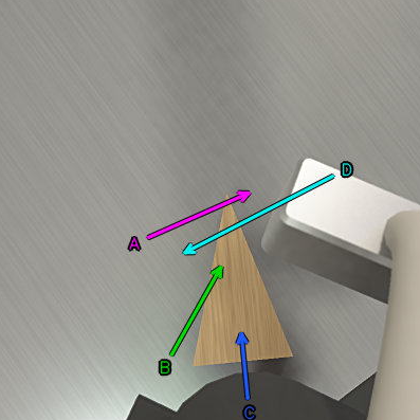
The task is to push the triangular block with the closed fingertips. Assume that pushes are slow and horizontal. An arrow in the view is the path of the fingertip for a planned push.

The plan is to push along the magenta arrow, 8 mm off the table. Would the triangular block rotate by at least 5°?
Yes
